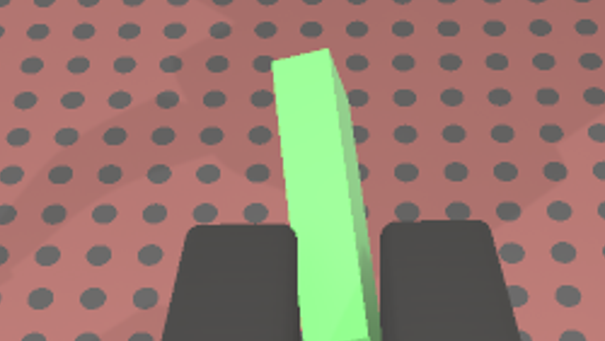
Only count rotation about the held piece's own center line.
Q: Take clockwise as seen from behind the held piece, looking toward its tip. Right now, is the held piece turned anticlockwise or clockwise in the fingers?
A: Anticlockwise
